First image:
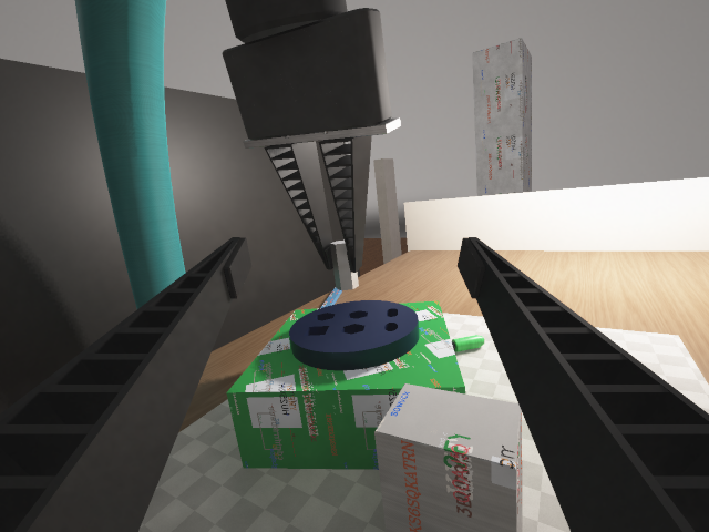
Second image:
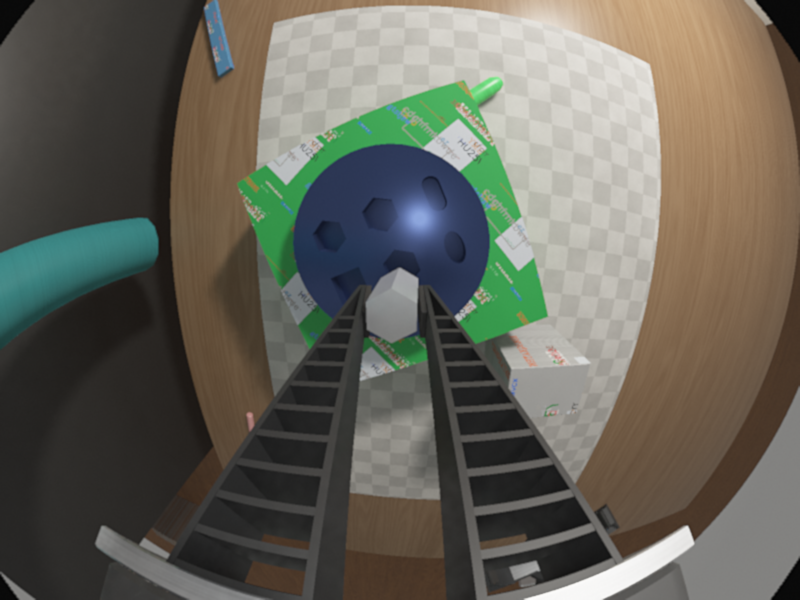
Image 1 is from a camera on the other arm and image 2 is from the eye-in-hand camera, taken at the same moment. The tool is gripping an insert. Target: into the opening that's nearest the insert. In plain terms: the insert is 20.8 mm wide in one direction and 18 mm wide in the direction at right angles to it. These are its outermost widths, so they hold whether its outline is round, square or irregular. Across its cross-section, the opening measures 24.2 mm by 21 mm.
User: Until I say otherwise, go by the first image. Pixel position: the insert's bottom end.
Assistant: (347, 287)
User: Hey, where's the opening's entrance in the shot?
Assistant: (353, 328)
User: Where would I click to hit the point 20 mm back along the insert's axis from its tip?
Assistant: (344, 265)
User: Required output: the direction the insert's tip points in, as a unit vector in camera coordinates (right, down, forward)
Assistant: [0.12, 0.97, 0.22]
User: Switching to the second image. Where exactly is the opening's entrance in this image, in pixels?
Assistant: (401, 267)
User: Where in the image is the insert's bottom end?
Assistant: (399, 288)
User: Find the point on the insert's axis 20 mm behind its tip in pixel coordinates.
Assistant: (396, 299)
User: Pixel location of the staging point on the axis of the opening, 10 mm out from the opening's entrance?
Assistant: (400, 270)
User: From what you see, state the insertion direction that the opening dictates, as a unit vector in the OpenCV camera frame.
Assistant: [0.08, -0.30, 0.95]
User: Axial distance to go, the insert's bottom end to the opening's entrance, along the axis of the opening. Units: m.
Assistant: 0.042 m
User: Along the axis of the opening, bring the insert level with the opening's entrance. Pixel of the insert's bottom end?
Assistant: (404, 272)
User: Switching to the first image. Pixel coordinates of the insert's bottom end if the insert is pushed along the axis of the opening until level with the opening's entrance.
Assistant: (352, 330)
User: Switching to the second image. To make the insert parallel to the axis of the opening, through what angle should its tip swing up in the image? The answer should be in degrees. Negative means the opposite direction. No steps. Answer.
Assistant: 0
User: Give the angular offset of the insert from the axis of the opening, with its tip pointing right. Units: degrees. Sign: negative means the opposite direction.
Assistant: 0
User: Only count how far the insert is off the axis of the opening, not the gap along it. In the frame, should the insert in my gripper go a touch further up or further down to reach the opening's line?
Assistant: up
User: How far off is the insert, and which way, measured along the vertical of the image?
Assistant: 4 mm toward the bottom
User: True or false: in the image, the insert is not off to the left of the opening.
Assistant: True
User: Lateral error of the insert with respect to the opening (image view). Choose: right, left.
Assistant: Right
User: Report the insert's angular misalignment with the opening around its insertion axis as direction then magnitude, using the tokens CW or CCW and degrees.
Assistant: CW 22
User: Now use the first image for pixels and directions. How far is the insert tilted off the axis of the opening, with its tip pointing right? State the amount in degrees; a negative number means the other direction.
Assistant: 0
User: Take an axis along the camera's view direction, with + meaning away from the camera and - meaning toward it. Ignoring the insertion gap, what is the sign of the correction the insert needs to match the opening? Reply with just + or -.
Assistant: +
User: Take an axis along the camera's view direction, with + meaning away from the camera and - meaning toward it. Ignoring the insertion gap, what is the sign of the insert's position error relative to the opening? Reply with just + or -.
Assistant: -
